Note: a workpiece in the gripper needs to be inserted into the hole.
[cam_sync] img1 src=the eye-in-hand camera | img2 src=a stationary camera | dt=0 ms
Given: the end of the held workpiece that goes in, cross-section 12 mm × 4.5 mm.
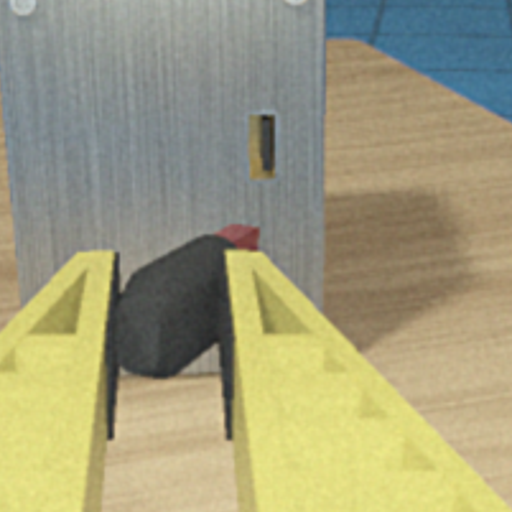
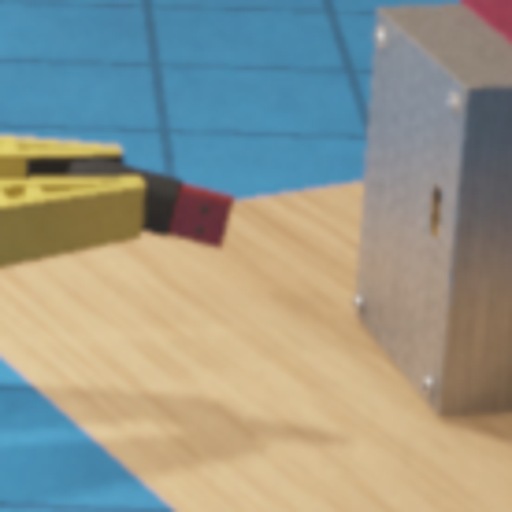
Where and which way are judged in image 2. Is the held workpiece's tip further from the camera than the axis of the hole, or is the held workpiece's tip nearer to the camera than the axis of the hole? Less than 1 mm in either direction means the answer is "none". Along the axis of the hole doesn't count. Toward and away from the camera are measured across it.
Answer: Further

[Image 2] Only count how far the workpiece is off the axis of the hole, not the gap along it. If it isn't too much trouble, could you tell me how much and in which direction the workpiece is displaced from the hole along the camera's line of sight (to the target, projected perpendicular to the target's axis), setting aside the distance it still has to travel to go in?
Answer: 6.7 mm away from the camera

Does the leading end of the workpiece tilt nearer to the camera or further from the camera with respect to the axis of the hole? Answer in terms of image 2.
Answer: Nearer
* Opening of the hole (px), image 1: [262, 147]
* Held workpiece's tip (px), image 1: [243, 265]
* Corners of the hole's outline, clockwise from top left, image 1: [248, 114], [275, 113], [275, 179], [249, 179]
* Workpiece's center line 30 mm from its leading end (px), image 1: [161, 319]
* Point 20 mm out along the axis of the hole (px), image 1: [271, 184]
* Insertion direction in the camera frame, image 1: [0.00, -0.35, 0.94]
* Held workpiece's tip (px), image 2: [228, 223]
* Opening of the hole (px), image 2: [435, 211]
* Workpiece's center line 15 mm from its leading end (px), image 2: [163, 205]
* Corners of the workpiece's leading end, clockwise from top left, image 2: [235, 195], [223, 242], [221, 250], [233, 202]
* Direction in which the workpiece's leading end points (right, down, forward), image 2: [0.95, 0.25, -0.20]
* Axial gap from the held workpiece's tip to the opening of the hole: 46.0 mm
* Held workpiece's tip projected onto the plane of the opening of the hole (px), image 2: [425, 212]
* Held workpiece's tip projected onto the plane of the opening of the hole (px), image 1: [228, 163]
